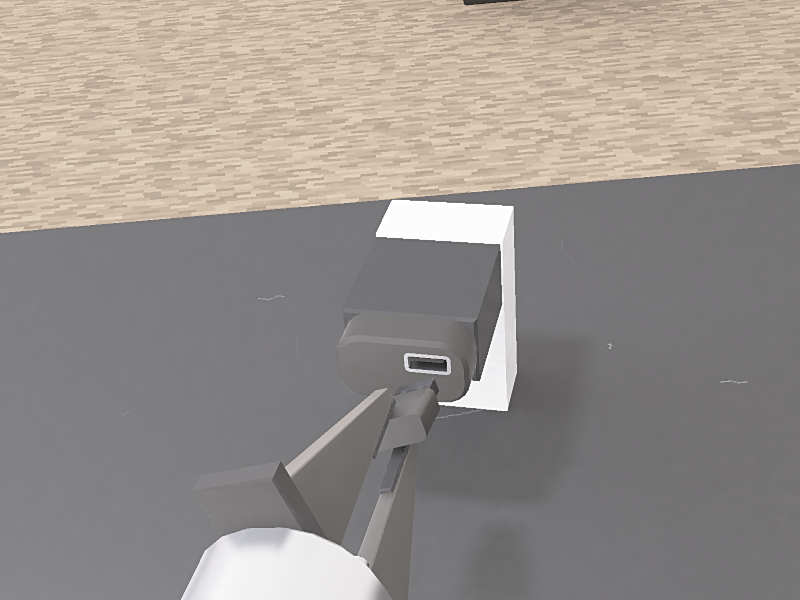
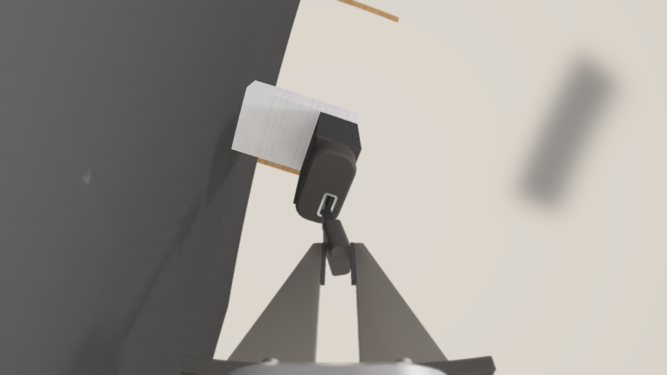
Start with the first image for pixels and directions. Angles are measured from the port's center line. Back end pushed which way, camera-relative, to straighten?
Away from the camera.
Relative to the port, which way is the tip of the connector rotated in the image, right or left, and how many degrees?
Right, 4 degrees
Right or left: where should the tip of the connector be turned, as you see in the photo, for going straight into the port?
left
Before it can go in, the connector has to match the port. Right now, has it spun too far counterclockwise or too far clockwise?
counterclockwise
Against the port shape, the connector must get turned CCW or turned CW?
CW
